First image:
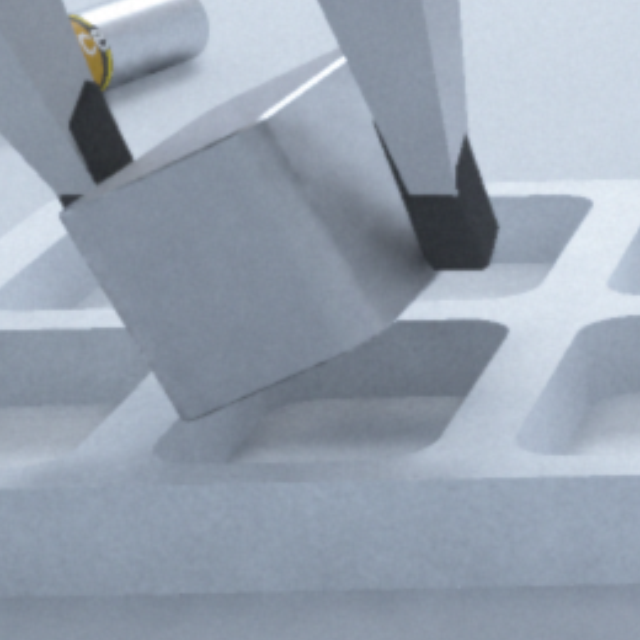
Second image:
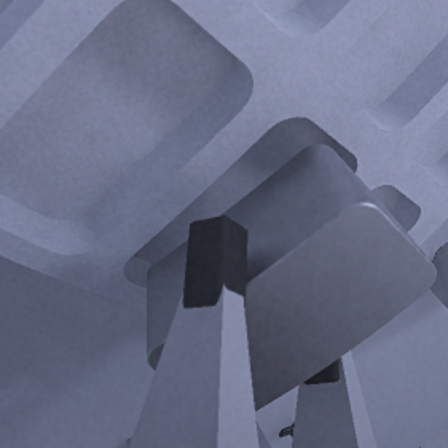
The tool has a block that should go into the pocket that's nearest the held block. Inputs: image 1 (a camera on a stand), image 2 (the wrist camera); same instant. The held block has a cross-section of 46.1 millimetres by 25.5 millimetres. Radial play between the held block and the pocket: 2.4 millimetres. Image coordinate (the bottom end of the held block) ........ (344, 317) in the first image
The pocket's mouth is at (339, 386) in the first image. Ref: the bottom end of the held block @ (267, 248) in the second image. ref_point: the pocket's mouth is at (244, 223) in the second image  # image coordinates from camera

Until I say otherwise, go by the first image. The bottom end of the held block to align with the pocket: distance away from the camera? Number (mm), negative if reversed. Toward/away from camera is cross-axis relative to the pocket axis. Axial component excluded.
-0.2
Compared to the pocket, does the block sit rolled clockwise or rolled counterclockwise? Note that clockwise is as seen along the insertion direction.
Clockwise
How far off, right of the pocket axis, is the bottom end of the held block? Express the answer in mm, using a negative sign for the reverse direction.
+1.6
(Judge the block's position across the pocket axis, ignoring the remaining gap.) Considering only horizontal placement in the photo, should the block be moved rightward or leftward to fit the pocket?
It should be moved leftward.
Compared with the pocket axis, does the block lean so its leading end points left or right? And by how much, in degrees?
22° right
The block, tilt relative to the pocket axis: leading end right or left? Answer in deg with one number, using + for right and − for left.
+22
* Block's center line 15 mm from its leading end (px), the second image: (283, 294)
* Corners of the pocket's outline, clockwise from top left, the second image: (110, 275), (293, 105), (367, 165), (208, 308)
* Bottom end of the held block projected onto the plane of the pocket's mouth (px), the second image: (251, 223)
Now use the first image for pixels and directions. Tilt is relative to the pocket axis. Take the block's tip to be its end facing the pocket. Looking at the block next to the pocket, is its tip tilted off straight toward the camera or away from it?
Its tip is tilted off toward the camera.
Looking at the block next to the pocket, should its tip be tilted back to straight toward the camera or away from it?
Its tip should be tilted back away from the camera.
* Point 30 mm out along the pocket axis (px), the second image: (316, 335)
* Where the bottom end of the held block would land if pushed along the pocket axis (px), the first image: (354, 384)
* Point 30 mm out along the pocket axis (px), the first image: (298, 114)
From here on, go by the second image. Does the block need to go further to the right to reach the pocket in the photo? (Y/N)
N
